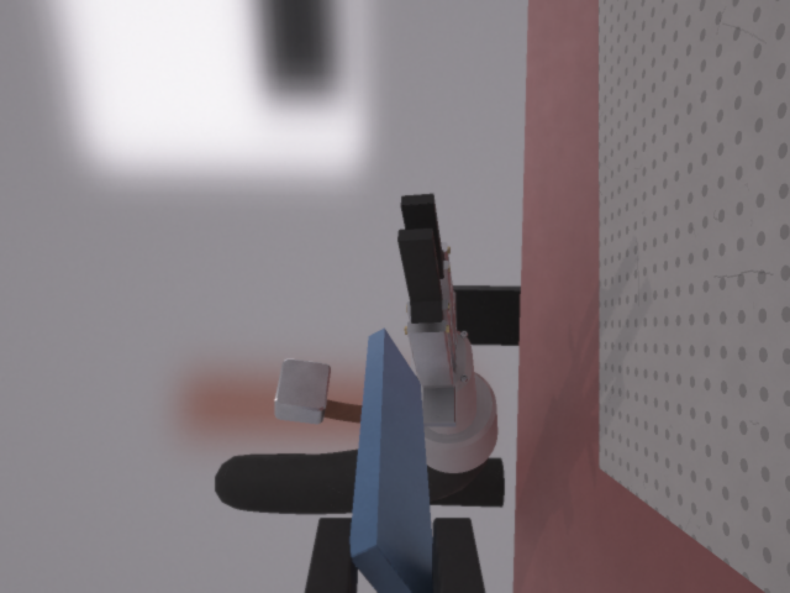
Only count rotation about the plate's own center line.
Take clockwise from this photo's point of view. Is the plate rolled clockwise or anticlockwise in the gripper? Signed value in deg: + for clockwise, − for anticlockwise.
-30
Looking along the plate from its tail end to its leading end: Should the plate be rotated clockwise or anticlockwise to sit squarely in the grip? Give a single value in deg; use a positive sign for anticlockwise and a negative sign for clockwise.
-30
